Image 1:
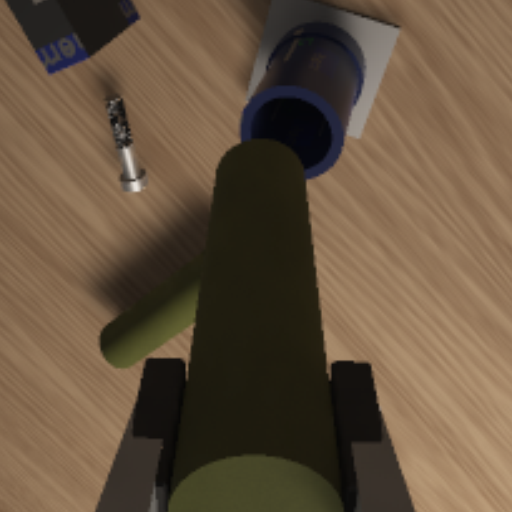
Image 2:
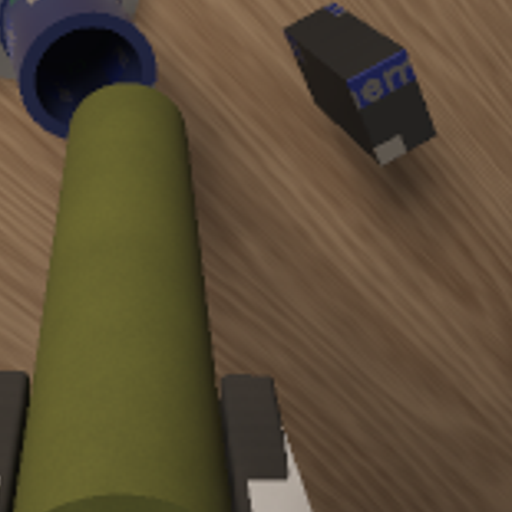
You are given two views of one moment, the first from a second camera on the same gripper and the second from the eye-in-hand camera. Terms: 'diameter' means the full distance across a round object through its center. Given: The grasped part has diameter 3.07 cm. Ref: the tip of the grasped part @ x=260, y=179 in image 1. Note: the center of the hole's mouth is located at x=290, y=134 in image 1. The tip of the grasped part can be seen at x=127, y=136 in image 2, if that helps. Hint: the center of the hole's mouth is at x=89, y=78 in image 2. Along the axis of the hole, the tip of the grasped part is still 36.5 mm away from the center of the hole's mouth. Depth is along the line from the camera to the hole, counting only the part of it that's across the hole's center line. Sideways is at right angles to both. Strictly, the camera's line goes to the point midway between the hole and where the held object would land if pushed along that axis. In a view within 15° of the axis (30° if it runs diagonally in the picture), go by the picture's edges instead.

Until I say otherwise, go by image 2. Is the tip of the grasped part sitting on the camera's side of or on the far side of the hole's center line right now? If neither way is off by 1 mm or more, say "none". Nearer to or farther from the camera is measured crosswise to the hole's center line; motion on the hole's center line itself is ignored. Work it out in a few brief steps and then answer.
Image 2: tip at x=127, y=136, hole at x=89, y=78
Image 1: tip at x=260, y=179, hole at x=290, y=134
Let g be the gap along the axis, d the offset away from image 2's camera, and s the offset to the right in image 2
s ≈ 2.5 mm
In image 2 it looks 17.8 mm out along the axis: 0.41 g + 0.91 d - 0.01 s = 17.8
In image 1 it looks 17.9 mm out along the axis: 0.5 g - 0.64 d + 0.58 s = 17.9
Solving: g = 36.8 mm, d = 3.0 mm
Final answer: far side
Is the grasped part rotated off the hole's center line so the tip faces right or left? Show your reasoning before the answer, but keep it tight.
Tip at x=127, y=136
50 mm back along its center line: x=126, y=255
If it were straight, that would be at x=181, y=241
The difference has a component of 55.9 px left
At about 4.88 px/mm, that's 55.9 / 4.88 = 11.5 mm
Its rear end leans asin(11.5 / 50) = 13° that way, so its tip points right
Final answer: right
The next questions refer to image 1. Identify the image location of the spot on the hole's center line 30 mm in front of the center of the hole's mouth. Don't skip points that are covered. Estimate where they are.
x=274, y=174
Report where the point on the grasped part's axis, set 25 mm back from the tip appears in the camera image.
x=259, y=219
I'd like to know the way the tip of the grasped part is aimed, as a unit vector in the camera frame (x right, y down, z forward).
[0.02, -0.38, 0.92]
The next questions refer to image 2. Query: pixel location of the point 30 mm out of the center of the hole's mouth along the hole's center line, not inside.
x=109, y=120
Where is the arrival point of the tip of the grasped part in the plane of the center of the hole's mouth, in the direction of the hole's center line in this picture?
x=100, y=83
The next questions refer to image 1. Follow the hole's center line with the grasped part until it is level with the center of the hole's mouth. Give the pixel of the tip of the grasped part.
x=282, y=129
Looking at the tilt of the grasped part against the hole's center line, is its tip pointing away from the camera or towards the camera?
away
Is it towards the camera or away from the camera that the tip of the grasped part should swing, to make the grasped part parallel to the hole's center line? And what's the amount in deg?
towards, 7°
